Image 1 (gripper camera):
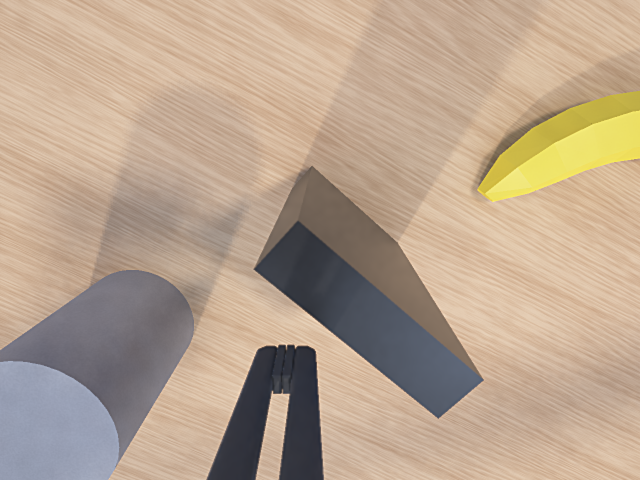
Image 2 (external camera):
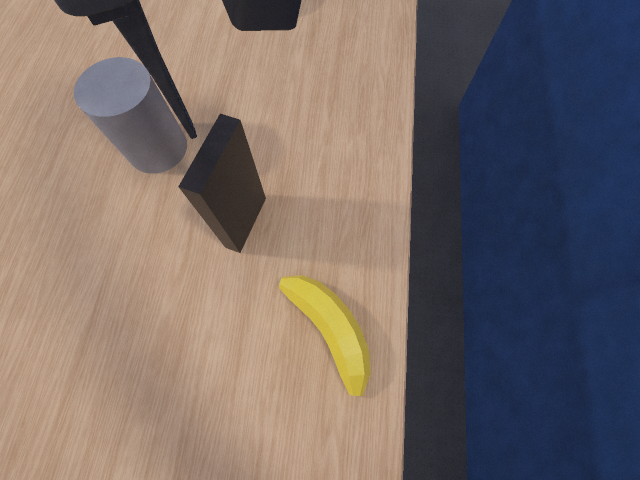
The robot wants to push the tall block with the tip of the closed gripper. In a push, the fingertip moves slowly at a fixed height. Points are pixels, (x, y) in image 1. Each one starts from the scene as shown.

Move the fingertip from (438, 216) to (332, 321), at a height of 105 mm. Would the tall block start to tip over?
Yes

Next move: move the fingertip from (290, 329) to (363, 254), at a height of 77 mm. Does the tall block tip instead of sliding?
Yes
